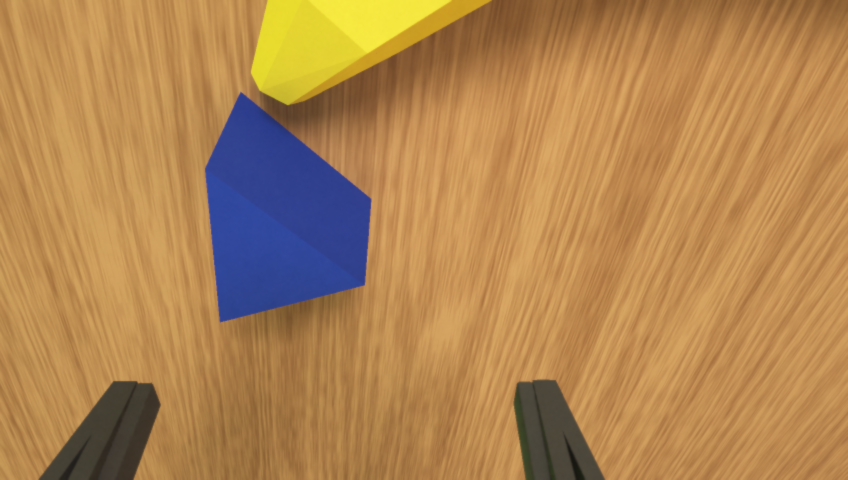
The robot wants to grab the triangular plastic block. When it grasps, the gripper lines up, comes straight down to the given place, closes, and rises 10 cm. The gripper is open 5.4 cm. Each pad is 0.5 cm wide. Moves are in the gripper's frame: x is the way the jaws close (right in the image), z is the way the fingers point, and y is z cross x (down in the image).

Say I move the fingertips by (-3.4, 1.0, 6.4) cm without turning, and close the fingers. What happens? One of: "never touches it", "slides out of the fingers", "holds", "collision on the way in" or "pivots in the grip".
collision on the way in
